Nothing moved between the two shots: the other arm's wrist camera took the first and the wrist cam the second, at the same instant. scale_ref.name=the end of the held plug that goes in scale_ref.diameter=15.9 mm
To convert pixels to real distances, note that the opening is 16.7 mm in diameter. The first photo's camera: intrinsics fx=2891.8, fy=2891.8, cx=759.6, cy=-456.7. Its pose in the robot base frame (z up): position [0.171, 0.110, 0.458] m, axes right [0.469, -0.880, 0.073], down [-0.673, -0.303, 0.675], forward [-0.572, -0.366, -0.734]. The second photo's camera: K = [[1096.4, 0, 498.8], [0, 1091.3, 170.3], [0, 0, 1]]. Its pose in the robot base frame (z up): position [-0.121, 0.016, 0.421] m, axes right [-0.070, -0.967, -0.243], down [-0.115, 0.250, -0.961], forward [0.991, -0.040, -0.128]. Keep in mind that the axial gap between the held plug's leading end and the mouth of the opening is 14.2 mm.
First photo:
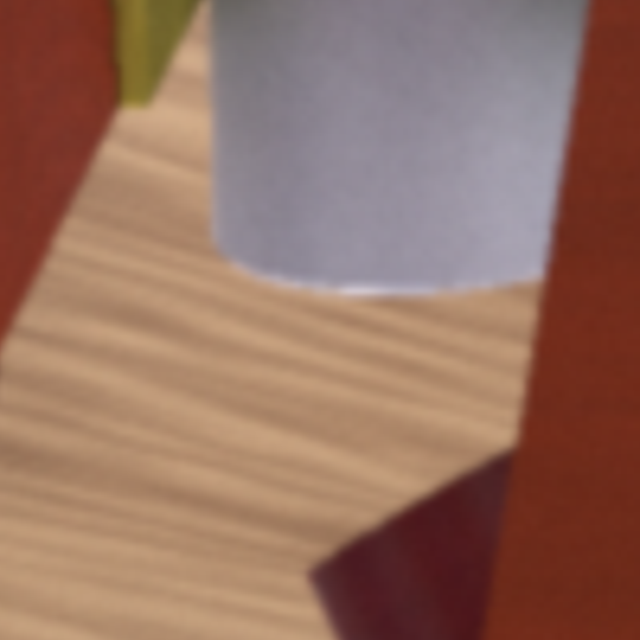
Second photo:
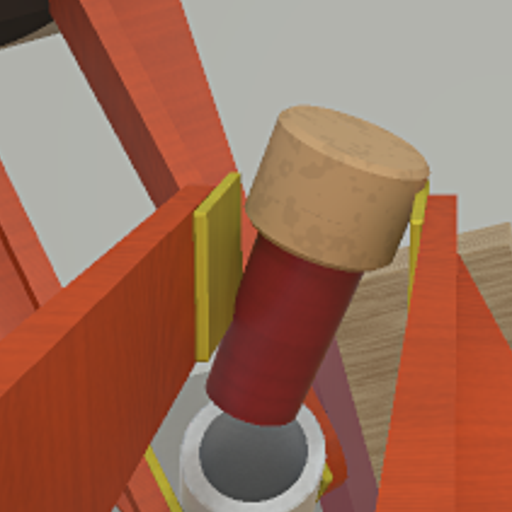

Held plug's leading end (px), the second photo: (252, 397)
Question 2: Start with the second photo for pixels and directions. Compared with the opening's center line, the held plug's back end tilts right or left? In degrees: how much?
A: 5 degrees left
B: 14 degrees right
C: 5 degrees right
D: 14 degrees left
B
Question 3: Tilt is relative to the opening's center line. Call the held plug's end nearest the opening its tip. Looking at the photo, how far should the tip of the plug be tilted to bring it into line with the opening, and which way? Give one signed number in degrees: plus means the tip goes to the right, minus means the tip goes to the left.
14°
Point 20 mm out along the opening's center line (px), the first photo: (428, 591)
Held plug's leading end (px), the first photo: (424, 503)
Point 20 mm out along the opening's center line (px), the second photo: (261, 393)
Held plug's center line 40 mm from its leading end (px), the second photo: (350, 157)
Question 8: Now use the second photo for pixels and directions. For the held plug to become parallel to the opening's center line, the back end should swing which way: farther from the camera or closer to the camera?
Closer
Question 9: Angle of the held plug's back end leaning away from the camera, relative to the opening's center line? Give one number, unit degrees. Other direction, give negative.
34
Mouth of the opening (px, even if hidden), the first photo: (421, 231)
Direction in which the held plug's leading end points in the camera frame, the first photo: [-0.50, -0.82, 0.27]
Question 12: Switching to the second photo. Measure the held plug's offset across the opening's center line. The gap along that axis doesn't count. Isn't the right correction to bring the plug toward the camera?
Yes
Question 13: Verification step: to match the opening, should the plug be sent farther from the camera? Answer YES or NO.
NO
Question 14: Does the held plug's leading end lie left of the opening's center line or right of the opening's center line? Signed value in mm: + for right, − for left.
-1.1
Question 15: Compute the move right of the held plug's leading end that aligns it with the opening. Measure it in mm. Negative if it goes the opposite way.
1.1
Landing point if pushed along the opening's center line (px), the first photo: (420, 244)
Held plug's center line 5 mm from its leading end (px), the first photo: (469, 588)
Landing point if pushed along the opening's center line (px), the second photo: (248, 438)
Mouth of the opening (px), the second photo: (254, 450)
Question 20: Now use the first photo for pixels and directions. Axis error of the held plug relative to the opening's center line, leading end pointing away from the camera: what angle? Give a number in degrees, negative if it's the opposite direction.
25
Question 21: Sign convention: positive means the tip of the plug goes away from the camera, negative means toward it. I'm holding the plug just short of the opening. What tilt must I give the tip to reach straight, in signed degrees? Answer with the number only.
-25
